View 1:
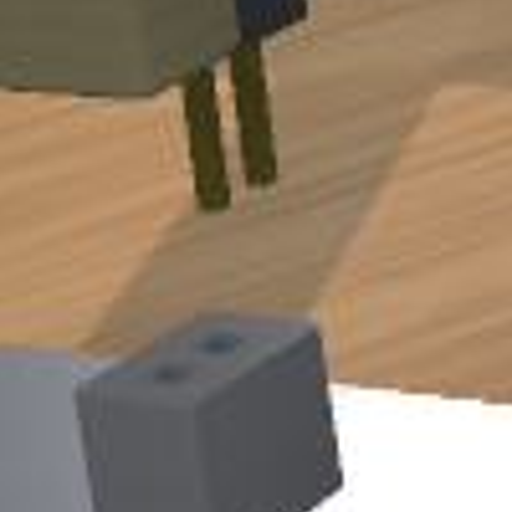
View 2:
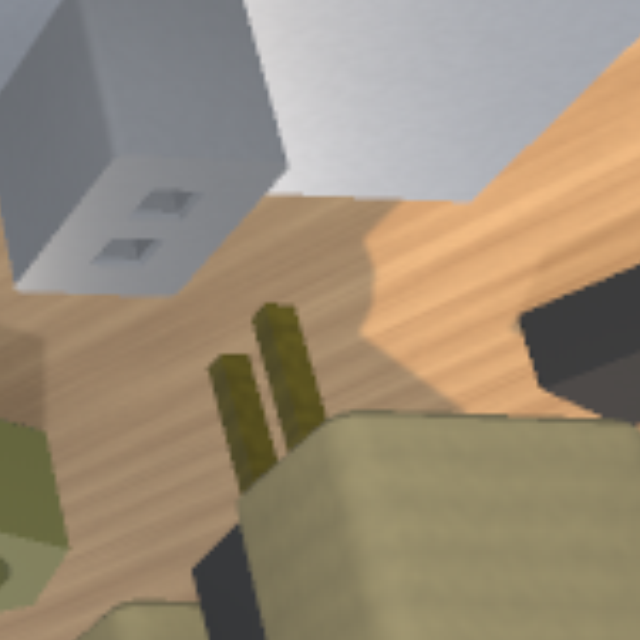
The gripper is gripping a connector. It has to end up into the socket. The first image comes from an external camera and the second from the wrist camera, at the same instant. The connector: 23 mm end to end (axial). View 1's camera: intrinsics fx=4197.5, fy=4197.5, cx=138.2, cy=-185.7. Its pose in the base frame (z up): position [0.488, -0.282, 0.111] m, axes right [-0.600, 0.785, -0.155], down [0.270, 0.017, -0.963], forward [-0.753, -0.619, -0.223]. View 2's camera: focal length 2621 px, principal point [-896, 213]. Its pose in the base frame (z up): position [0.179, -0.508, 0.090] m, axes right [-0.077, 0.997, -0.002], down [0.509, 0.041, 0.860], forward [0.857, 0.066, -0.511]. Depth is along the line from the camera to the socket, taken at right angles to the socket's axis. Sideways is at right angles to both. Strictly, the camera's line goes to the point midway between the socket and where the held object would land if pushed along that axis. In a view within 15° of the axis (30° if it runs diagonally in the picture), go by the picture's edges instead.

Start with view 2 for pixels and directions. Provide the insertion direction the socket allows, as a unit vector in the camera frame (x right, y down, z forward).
[0.00, -0.86, 0.51]

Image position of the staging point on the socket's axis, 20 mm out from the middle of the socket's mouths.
[226, 573]

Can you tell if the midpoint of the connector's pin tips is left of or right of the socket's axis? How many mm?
Right, 4 mm

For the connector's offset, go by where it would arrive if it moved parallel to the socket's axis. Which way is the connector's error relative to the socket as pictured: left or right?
Right

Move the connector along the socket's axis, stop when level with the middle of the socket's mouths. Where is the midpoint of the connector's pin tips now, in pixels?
[211, 183]

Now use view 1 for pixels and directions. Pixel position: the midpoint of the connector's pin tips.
[238, 196]

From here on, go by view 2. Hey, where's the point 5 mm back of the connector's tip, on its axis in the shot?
[273, 424]

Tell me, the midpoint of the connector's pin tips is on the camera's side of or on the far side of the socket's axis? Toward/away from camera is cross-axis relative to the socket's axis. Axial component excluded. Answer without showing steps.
Camera's side

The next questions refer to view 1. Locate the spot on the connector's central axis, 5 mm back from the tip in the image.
[228, 120]

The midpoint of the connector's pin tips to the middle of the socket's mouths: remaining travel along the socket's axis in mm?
9 mm

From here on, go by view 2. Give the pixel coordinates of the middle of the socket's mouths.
[146, 229]

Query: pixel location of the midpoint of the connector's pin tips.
[250, 337]

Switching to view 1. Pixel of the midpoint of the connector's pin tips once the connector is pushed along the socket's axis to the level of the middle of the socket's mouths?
[260, 331]

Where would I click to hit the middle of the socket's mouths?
[197, 357]

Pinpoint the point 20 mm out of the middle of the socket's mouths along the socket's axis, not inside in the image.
[148, 55]

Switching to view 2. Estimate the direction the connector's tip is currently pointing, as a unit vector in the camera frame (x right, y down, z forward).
[0.00, -0.84, 0.54]

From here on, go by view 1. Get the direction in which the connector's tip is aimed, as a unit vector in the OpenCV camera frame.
[0.13, 0.97, 0.20]

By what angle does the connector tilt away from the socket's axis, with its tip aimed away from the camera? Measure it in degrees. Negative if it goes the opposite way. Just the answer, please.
-1
